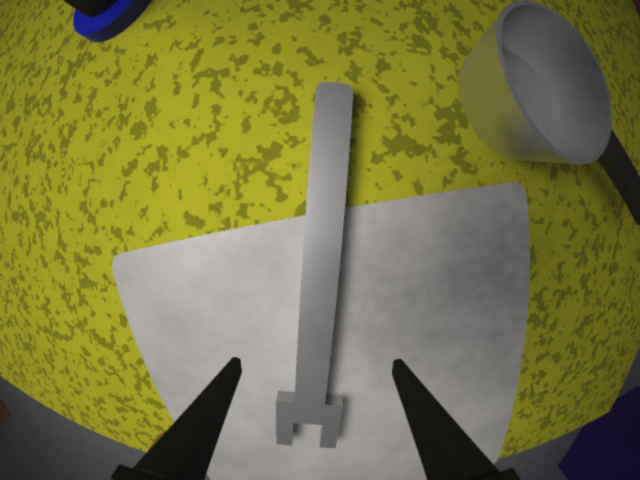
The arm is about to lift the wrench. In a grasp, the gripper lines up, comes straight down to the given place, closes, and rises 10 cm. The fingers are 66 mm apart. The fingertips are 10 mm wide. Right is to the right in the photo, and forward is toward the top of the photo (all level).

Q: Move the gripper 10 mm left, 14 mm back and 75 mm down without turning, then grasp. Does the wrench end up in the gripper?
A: Yes

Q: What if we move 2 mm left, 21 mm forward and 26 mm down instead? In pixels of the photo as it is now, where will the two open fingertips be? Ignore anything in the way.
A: (246, 300) and (379, 302)

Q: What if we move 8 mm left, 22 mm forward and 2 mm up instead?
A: (216, 322) and (379, 326)

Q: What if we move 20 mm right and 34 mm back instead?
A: (289, 421) and (421, 416)
